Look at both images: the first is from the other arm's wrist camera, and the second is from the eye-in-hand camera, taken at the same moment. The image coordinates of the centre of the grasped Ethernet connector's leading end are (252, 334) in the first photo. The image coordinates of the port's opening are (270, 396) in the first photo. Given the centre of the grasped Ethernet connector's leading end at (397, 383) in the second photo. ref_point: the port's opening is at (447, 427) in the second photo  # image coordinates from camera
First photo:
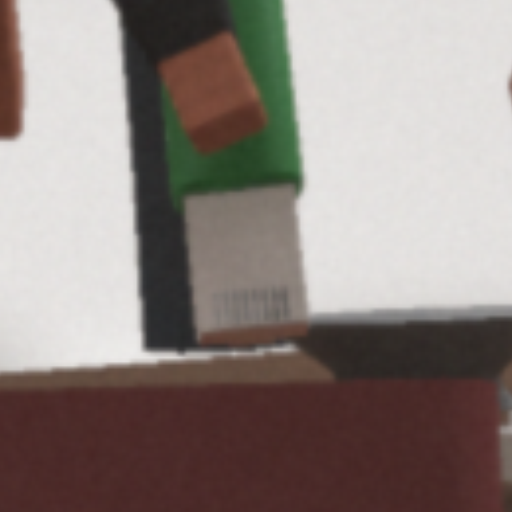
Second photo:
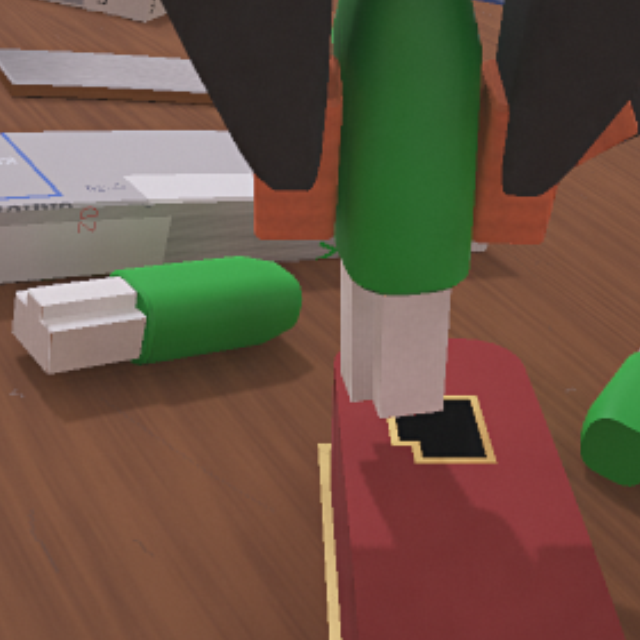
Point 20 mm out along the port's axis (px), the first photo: (267, 199)
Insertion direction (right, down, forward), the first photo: [0.00, 0.99, -0.12]
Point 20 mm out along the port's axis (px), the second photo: (463, 264)
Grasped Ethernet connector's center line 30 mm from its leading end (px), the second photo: (404, 116)
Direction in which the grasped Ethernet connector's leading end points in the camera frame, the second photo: [0.04, 0.76, 0.65]
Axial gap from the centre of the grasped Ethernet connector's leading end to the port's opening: 7.3 mm
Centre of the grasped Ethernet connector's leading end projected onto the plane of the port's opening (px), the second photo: (392, 440)
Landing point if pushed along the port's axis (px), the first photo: (253, 403)
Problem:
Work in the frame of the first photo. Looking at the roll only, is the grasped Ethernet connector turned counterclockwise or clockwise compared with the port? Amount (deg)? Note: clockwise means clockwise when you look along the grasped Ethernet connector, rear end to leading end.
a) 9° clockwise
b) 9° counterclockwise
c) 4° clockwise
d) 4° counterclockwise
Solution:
b
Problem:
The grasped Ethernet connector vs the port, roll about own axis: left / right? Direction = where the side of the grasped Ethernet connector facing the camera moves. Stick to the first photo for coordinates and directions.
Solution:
Right
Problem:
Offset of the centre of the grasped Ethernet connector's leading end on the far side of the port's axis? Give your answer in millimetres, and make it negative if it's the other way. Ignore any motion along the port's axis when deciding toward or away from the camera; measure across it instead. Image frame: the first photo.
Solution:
6.7
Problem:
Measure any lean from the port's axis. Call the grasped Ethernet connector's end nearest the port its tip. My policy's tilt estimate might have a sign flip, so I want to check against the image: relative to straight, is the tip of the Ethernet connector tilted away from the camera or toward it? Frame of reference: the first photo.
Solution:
The tip is tilted toward the camera.
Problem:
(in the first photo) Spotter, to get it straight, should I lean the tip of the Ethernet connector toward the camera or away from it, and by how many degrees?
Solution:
Away from the camera, 3°
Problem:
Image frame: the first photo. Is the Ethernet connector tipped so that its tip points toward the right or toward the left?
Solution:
Its tip points toward the right.
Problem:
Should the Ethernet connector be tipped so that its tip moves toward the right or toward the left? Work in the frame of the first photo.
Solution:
Its tip should move toward the left.
